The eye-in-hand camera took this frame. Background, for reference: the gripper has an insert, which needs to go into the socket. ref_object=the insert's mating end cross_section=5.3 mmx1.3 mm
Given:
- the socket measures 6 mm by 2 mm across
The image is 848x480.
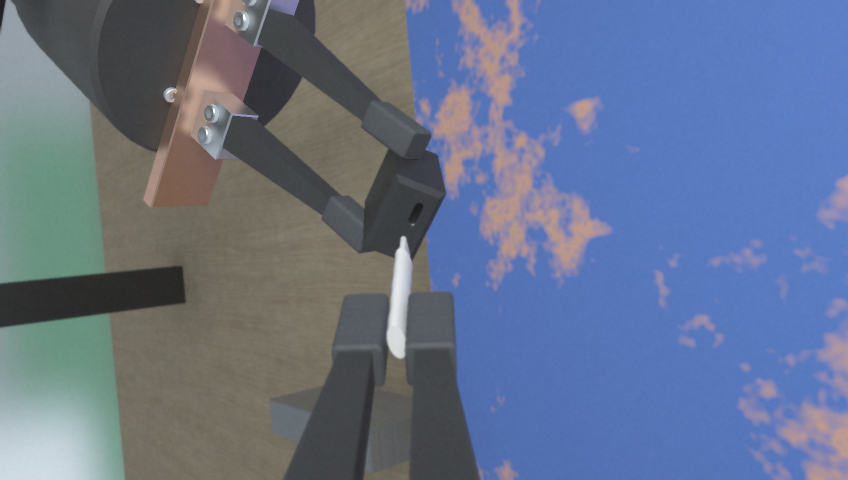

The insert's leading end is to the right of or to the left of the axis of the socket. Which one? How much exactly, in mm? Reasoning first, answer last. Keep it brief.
Leading end at (405,246), socket at (415,214)
Gap along the axis ≈ 16.5 mm
Pushed straight in, it lands at (403,215)
Its miss has a component of 12.9 px left
Scale that way ≈ 4.0 px/mm
Offset = 12.9 / 4.0 = 3.2 mm
Answer: Left, 3.2 mm

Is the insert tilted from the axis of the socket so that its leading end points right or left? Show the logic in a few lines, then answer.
Leading end at (405,246)
30 mm back along its center line: (399,316)
If it were straight, that would be at (410,320)
The difference has a component of 11.0 px left
At about 5.35 px/mm, that's 11.0 / 5.35 = 2.1 mm
Its back end leans asin(2.1 / 30) = 4° that way, so its leading end points right
Answer: Right

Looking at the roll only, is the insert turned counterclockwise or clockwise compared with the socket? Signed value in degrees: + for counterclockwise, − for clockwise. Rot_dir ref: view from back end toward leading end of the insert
36

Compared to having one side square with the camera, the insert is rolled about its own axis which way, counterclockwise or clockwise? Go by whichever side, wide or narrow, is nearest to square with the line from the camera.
Counterclockwise

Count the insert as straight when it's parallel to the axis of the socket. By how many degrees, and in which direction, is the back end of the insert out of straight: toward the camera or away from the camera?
2°, toward the camera

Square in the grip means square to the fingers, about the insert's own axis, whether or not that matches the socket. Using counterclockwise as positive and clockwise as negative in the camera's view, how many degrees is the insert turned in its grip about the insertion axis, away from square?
+9°

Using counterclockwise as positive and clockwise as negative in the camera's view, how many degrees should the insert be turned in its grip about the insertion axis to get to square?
-9°

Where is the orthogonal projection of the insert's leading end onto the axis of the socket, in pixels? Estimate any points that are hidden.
(419,244)
